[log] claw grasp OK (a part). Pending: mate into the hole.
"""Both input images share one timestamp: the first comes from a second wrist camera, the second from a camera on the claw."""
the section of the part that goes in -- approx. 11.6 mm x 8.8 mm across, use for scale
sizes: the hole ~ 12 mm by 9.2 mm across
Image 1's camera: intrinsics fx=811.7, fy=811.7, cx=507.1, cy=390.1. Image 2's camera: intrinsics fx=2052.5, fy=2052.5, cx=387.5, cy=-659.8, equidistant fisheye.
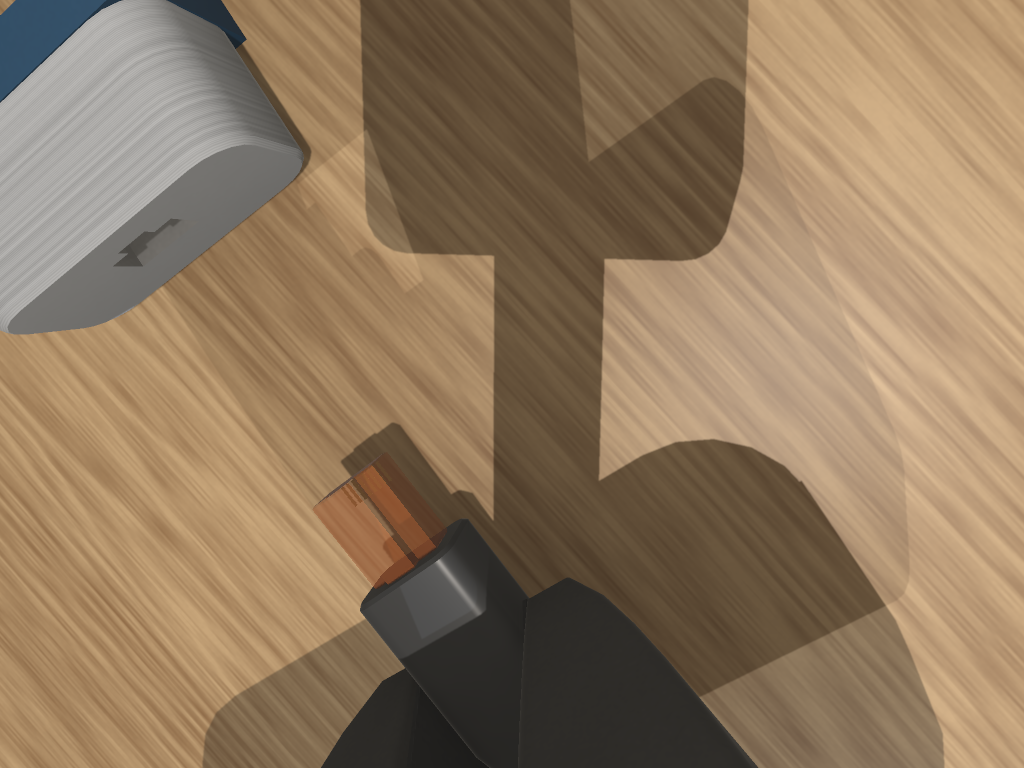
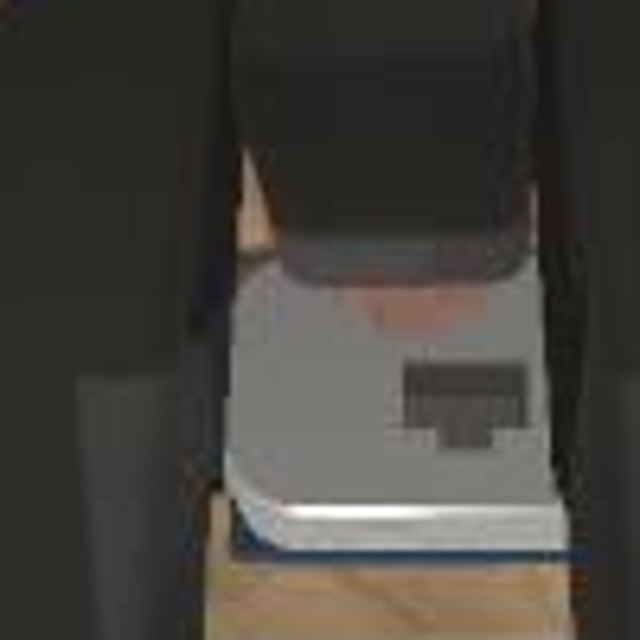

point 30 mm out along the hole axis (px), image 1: (269, 415)
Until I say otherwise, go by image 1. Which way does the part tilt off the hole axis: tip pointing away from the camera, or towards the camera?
towards
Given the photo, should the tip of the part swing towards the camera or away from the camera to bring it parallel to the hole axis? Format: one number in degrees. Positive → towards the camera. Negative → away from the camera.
-2
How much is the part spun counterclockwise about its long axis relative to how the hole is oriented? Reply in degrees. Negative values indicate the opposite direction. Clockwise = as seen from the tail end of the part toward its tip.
0
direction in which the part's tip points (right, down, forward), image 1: [-0.60, -0.79, -0.07]
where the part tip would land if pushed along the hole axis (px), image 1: (179, 221)
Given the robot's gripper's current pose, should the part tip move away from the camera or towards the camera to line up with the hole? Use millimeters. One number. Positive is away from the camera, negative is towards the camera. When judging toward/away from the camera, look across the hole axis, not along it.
+3.3
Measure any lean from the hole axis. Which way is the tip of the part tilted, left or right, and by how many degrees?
Left, 5 degrees
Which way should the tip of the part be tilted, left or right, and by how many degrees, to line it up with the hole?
Right, 5 degrees
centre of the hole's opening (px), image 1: (156, 243)
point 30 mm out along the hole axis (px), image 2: (477, 312)
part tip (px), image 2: (412, 272)
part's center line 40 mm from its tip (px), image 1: (516, 691)
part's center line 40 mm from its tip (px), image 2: (384, 33)
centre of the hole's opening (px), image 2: (465, 395)
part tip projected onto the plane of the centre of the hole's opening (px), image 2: (407, 402)
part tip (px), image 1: (349, 479)
